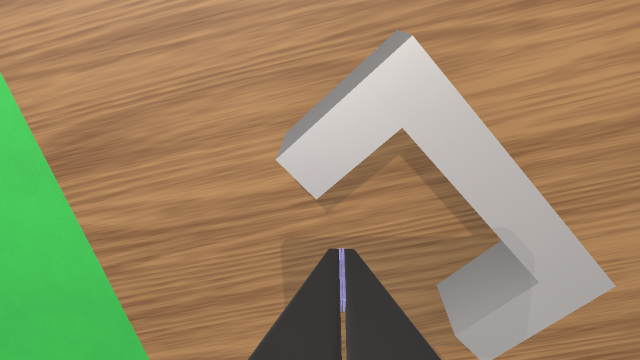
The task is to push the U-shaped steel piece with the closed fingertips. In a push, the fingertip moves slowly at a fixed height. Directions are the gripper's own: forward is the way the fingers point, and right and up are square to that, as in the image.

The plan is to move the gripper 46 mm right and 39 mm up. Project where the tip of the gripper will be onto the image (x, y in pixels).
(497, 147)

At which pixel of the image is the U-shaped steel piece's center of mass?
(459, 193)

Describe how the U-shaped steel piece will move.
It slides, and turns clockwise by about 20° (seen from above).

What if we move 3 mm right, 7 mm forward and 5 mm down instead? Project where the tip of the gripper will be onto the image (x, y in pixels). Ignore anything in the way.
(349, 254)
